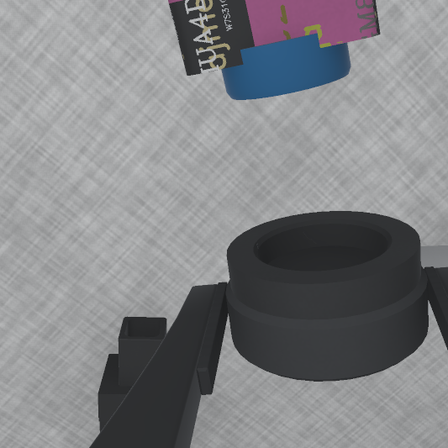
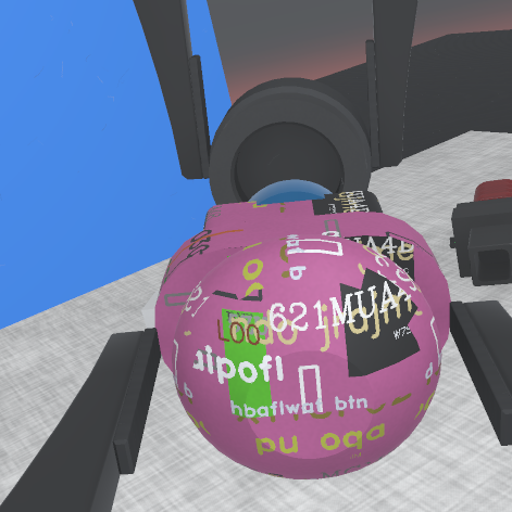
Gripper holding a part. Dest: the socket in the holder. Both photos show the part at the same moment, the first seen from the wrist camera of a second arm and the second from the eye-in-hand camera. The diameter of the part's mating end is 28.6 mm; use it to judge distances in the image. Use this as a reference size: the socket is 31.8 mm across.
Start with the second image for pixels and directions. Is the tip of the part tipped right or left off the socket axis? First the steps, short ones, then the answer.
Tip at [293, 231]
50 mm back along its center line: [302, 326]
If it were straight, that would be at [275, 330]
The difference has a component of 25.0 px right
At about 5.15 px/mm, that's 25.0 / 5.15 = 4.9 mm
Its back end leans asin(4.9 / 50) = 6° that way, so its tip points left
=> left
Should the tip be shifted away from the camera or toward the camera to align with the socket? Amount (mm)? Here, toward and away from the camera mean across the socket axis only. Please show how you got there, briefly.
The second image: tip at [293, 231], socket at [286, 177]
The first image: tip at [289, 84], socket at [321, 242]
Let g be the gap along the axis, d the offset away from the second image's camera, and s the offset to the right in the second image
s ≈ 4.7 mm
In the second image it looks 12.9 mm out along the axis: 0.33 g + 0.94 d - 0.03 s = 12.9
In the first image it looks 36.2 mm out along the axis: 0.93 g + 0.35 d + 0.1 s = 36.2
Solving: g = 38.3 mm, d = 0.4 mm
=> toward, 0.4 mm
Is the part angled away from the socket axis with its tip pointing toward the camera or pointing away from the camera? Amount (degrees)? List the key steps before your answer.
Tip at [293, 231]
50 mm back along its center line: [302, 326]
If it were straight, that would be at [275, 330]
The difference has a component of 8.6 px toward the camera
At about 4.47 px/mm, that's 8.6 / 4.47 = 1.9 mm
Its back end leans asin(1.9 / 50) = 2° that way, so its tip points away from the camera
=> away, 2 deg
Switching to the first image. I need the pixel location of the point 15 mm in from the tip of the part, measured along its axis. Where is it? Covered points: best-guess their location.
[275, 16]
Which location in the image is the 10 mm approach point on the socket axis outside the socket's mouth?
[318, 203]
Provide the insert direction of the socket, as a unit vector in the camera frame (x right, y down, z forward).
[0.10, 0.94, 0.34]
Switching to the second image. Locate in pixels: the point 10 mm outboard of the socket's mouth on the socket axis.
[284, 188]
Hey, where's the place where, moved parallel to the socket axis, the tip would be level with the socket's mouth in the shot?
[302, 182]
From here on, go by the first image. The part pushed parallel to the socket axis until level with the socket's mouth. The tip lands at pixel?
[303, 241]
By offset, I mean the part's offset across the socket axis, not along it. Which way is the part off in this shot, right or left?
It's off to the left.
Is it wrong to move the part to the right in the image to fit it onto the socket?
No
